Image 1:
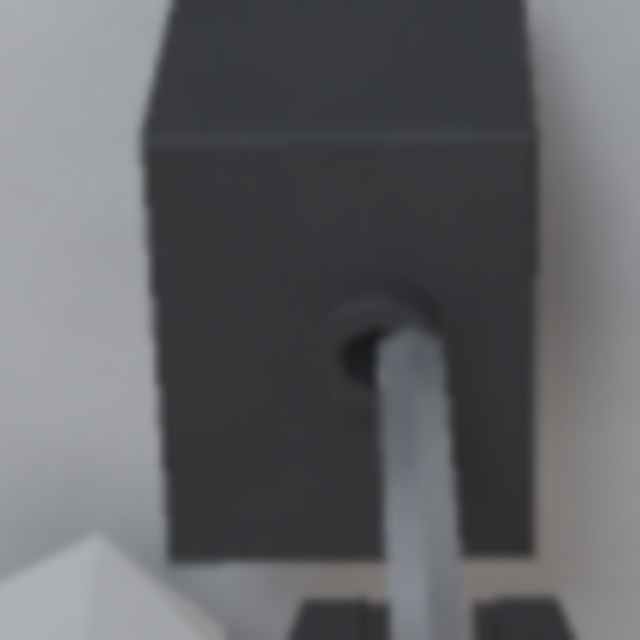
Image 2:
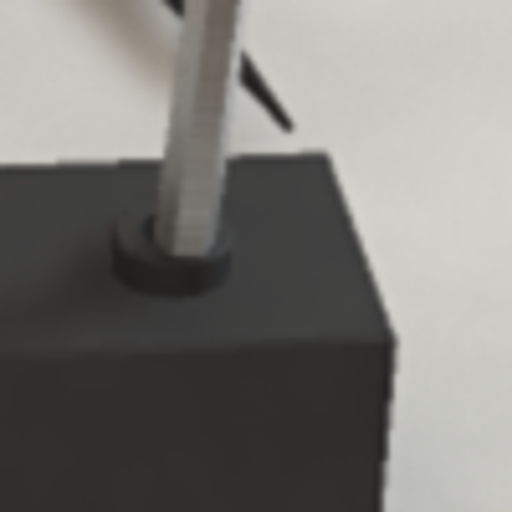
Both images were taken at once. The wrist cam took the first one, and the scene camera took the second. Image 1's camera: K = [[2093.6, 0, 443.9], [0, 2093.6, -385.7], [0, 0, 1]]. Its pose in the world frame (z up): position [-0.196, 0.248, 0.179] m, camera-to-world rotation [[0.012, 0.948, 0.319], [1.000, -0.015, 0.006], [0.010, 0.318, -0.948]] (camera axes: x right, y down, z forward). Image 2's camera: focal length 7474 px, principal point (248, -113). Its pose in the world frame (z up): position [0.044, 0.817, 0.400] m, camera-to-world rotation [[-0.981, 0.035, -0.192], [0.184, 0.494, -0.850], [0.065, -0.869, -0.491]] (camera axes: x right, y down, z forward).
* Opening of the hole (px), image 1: (376, 359)
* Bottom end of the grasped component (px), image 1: (410, 355)
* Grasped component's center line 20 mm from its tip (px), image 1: (420, 520)
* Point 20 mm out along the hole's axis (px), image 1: (371, 534)
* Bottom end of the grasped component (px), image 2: (183, 243)
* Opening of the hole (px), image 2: (171, 229)
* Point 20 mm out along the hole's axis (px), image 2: (185, 44)
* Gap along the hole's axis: 0.000 m
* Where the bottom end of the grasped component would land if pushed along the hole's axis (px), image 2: (183, 246)
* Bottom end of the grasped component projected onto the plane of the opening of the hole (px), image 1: (410, 353)
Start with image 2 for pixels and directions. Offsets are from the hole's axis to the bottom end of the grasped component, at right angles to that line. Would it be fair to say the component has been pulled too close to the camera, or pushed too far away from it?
pulled
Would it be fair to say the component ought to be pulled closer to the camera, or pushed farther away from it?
pushed
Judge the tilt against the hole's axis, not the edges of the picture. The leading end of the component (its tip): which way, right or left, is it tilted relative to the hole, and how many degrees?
Left, 3°
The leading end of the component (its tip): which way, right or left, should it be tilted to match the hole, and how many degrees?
Right, 3°
